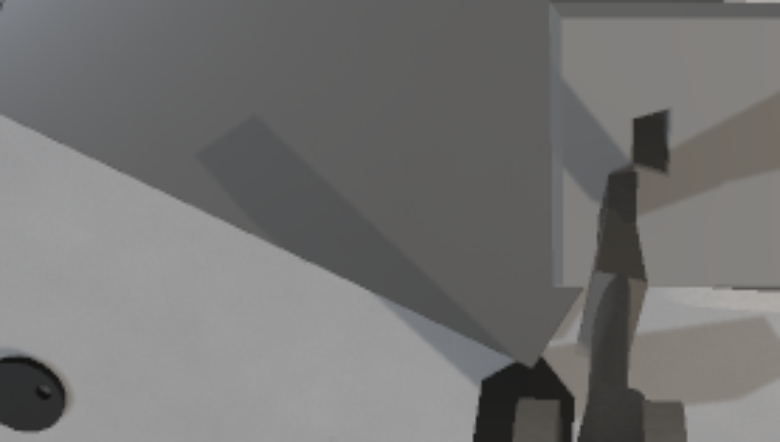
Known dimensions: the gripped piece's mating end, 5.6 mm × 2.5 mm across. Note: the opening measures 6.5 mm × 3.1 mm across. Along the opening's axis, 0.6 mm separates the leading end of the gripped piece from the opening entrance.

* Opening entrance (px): (650, 142)

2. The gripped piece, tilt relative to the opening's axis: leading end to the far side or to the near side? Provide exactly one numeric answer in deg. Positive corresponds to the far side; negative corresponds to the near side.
12

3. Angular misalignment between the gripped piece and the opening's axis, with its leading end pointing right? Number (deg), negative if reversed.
1

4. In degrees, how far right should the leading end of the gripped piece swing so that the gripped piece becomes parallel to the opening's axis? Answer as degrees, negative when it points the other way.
-1

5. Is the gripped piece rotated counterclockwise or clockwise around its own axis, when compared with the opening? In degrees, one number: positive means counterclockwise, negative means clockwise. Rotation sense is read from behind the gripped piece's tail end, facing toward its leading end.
-12

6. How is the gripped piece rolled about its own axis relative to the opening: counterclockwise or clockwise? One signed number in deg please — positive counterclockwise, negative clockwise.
-12
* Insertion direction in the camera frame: [0.02, -0.70, 0.72]
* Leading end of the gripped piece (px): (617, 196)
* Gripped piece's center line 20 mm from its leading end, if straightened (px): (619, 333)
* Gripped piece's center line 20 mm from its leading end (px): (612, 288)
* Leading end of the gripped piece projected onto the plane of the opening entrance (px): (617, 192)

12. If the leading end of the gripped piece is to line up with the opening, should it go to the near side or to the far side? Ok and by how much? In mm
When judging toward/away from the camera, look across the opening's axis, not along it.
Near side, 5 mm

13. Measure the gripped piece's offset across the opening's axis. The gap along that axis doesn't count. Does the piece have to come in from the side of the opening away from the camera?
Yes

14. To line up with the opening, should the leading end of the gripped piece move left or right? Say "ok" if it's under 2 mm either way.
Right

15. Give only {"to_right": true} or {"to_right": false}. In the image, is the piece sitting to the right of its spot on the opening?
{"to_right": false}
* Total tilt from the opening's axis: 12 deg
